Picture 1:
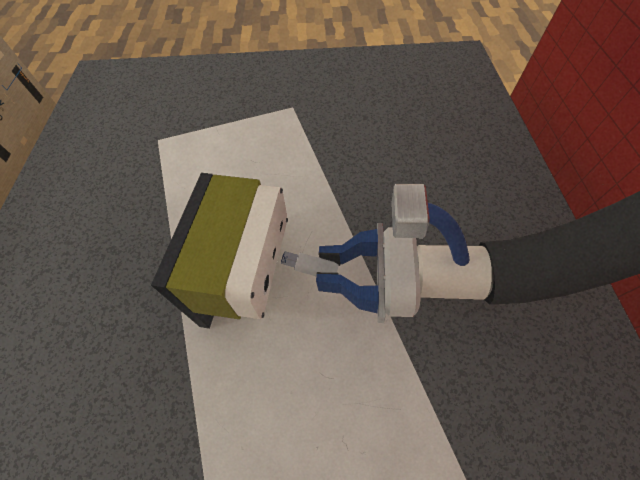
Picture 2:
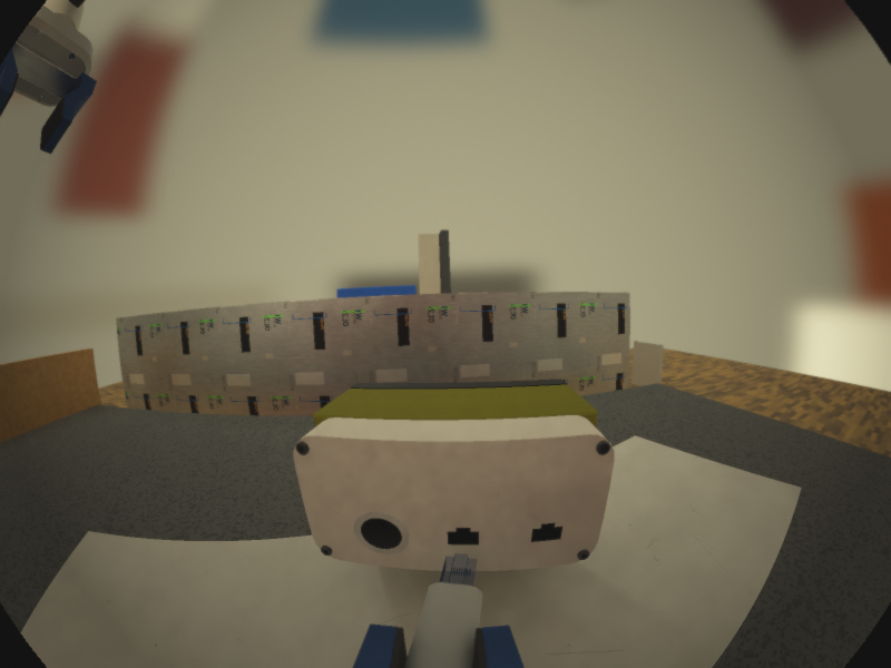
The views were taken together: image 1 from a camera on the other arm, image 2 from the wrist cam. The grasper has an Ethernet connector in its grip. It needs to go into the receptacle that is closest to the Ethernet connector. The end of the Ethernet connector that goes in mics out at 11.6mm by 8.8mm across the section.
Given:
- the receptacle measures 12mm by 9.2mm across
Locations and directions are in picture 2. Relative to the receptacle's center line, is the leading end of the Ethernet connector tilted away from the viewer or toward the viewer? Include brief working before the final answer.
If it were straight, the Ethernet connector would be seen about 45° from end-on
It's seen about 52° from end-on
Its rear end leans 52 - 45 = 7° away from the viewer, so its leading end points toward the viewer
Answer: Toward

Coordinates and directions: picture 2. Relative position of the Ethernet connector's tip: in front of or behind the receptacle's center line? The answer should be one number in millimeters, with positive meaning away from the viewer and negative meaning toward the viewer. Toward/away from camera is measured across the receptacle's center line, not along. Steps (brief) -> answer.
Picture 2: leading end at [461, 562], receptacle at [463, 538]
Picture 1: leading end at [282, 257], receptacle at [274, 253]
Let g be the gap along the axis, d the offset away from picture 2's camera, and s the offset to the right in picture 2
s ≈ -0.1 mm
In picture 2 it looks 9.6 mm out along the axis: 0.66 g + 0.75 d = 9.6
In picture 1 it looks 8.9 mm out along the axis: 0.97 g + 0.2 d + 0.11 s = 8.9
Solving: g = 8.0 mm, d = 5.8 mm
Answer: 5.8

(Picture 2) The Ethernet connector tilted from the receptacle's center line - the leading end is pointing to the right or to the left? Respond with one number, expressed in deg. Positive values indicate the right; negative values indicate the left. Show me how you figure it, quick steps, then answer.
Leading end at [461, 562]
30 mm back along its center line: [447, 628]
If it were straight, that would be at [457, 624]
The difference has a component of 9.6 px to the left
At about 3.3 px/mm, that's 9.6 / 3.3 = 2.9 mm
Its rear end leans asin(2.9 / 30) = 6° that way, so its leading end points to the right
Answer: 6

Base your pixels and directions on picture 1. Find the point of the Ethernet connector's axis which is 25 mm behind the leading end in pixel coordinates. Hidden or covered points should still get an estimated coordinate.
[306, 264]

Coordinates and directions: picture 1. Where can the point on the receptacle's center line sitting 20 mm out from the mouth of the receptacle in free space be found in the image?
[294, 255]

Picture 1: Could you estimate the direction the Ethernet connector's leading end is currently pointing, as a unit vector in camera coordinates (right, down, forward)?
[-0.96, -0.26, 0.06]

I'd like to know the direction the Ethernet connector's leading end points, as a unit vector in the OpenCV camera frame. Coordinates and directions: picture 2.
[0.17, -0.19, 0.97]

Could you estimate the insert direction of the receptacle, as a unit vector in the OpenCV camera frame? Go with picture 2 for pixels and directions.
[0.08, -0.09, 0.99]

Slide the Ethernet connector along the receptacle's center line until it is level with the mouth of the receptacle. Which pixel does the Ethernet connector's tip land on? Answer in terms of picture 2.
[462, 548]

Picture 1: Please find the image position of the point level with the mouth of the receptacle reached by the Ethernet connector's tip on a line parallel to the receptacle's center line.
[275, 256]

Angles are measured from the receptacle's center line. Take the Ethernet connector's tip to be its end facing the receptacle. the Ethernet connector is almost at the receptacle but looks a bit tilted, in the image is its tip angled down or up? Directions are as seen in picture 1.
its tip is angled up.

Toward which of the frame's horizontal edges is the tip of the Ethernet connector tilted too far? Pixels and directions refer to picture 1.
Toward the top edge

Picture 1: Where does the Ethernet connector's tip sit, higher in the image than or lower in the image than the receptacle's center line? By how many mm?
2.9 mm lower

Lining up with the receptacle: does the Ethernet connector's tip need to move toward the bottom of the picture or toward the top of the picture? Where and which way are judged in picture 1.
Up
